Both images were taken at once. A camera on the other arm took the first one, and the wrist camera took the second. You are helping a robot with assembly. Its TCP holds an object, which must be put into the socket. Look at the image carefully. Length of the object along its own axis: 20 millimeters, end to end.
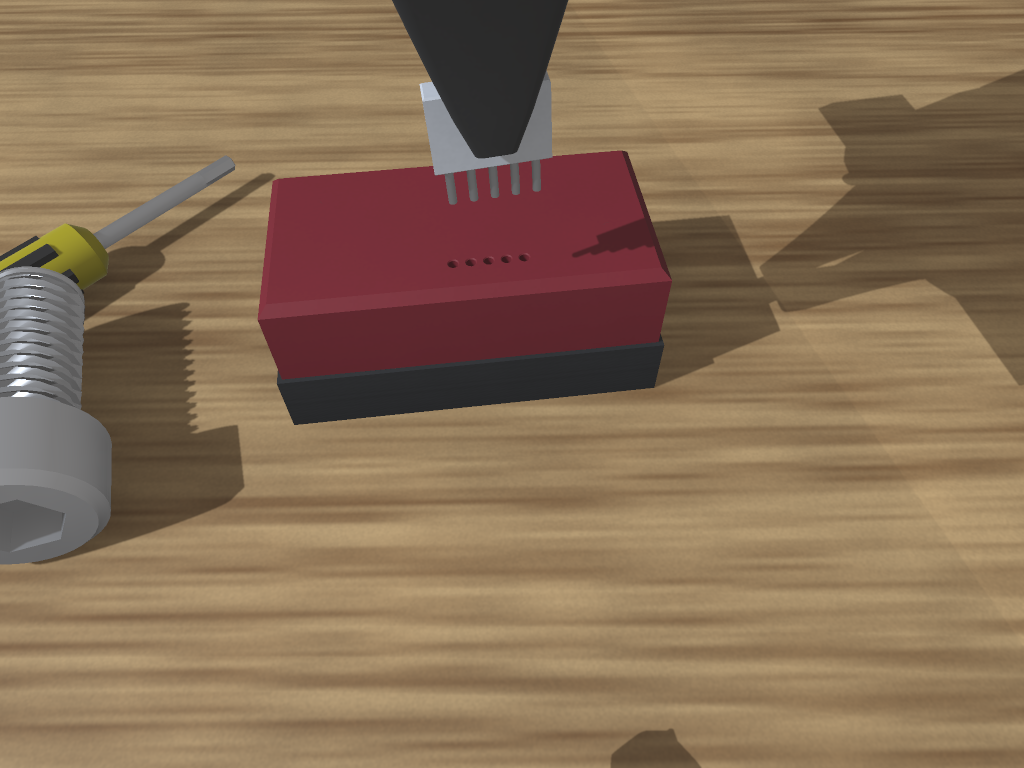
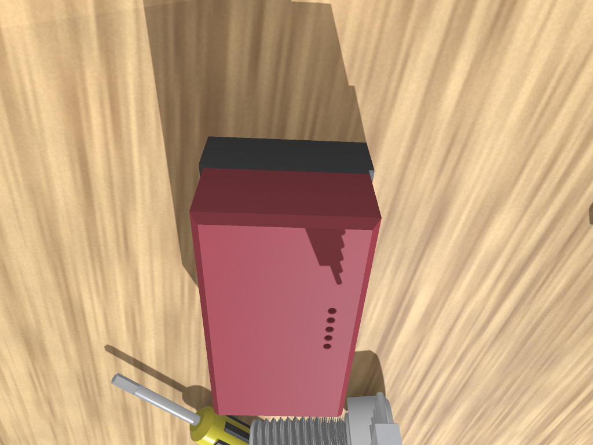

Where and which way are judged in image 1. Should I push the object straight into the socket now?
Not yet. Swing the object's rear end 3° right, pivoting on its leading end. Roll it 3° clockwise, as seen from its rear end. Shift the object 2 mm left and 8 mm away from the camera. Then slide it straight in.
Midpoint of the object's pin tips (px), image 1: [495, 195]
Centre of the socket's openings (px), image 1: [488, 260]
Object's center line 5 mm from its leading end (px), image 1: [492, 170]
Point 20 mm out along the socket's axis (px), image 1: [485, 176]
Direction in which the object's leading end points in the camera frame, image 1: [0.06, 0.60, 0.80]
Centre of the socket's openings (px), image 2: [329, 329]
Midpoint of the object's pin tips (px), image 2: [375, 410]
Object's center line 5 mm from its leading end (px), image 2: [379, 433]
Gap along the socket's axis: 23 mm
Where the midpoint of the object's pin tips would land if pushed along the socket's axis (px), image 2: [362, 328]
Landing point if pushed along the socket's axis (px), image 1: [498, 291]
